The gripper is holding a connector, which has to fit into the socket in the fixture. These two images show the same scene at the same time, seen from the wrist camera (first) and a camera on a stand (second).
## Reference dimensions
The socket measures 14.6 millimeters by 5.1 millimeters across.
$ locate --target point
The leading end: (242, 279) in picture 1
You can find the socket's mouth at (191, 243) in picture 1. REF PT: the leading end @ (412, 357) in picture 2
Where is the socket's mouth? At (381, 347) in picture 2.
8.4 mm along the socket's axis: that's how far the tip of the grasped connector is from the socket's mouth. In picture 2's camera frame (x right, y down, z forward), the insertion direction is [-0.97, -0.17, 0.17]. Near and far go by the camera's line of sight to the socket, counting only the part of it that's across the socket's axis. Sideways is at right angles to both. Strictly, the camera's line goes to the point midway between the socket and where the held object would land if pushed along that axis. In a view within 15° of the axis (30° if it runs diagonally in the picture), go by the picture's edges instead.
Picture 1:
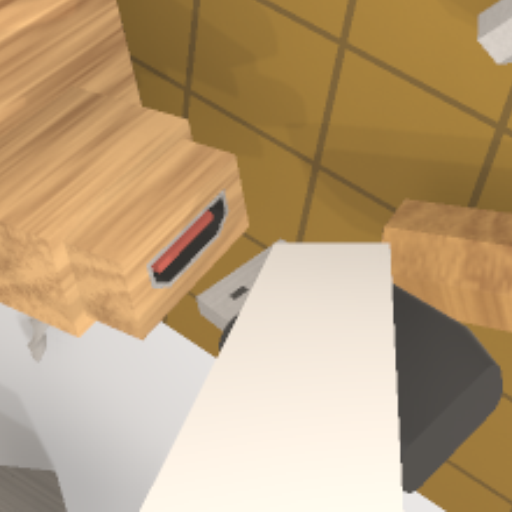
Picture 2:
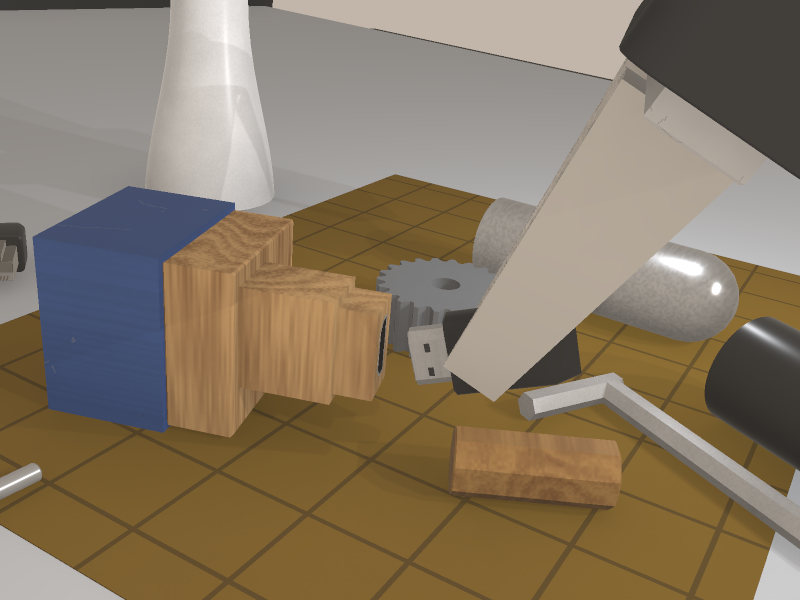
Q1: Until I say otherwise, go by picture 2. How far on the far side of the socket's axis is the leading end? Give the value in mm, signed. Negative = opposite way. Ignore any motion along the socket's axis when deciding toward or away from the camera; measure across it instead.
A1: -2.9
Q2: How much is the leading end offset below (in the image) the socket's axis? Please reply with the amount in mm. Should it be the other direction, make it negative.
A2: 1.2
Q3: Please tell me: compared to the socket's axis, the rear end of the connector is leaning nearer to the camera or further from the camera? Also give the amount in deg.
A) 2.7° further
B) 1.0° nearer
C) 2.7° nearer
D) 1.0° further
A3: C
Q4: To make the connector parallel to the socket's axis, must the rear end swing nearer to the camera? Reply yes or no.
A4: No
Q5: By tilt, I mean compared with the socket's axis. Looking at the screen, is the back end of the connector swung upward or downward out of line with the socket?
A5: upward
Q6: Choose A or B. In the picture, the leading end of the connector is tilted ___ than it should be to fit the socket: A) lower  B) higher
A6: A
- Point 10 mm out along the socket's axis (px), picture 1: (249, 264)
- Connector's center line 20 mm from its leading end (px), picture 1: (339, 346)
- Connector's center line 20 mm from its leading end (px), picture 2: (496, 348)
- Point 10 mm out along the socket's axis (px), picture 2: (421, 354)
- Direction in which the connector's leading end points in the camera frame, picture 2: [-0.97, 0.12, 0.19]
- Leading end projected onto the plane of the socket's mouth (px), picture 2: (378, 351)
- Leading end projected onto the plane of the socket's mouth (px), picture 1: (193, 261)
